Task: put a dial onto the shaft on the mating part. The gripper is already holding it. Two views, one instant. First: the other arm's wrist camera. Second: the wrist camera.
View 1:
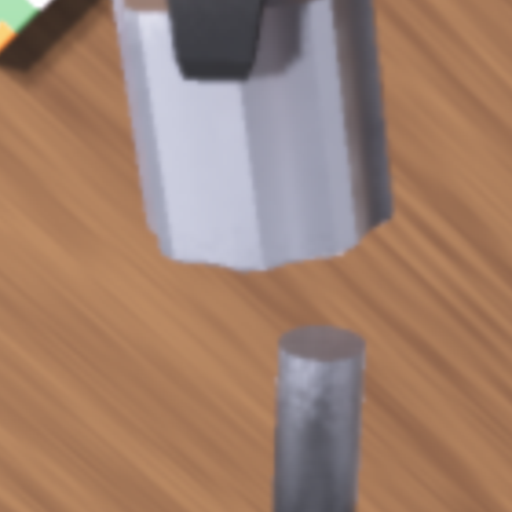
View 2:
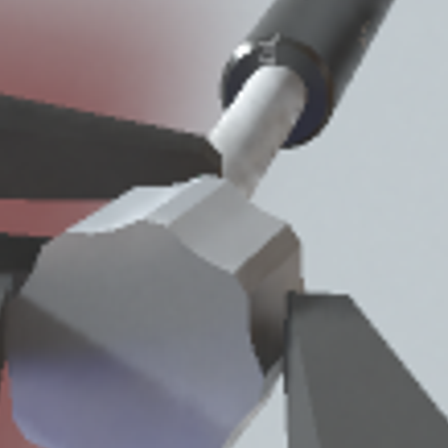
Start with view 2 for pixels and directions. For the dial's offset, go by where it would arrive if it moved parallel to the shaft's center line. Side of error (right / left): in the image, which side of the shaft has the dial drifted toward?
Right
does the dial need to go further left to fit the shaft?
yes
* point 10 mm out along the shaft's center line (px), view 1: (329, 182)
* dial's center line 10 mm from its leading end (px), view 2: (152, 335)
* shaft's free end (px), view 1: (322, 343)
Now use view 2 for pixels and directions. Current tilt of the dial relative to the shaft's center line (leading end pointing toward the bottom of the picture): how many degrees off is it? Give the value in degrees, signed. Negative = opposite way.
+9
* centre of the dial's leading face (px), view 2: (195, 296)
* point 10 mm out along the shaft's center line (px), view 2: (98, 368)
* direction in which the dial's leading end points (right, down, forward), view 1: [0.08, 0.91, 0.40]
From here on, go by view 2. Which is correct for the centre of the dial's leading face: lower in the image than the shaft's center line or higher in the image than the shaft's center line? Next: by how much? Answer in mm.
3.1 mm higher
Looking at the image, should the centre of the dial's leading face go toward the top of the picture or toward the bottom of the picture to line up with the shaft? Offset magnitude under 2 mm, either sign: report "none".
down
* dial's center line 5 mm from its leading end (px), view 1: (262, 144)
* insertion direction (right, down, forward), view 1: [-0.06, 0.93, 0.37]
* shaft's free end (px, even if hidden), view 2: (138, 306)
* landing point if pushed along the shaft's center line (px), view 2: (214, 264)
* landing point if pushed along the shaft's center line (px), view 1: (268, 308)
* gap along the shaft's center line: 5.6 mm
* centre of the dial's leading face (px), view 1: (272, 222)
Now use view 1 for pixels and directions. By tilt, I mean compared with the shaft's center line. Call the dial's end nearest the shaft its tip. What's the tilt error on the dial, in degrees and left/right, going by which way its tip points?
8° right
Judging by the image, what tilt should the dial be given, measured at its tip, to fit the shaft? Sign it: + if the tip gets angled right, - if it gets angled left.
-8°
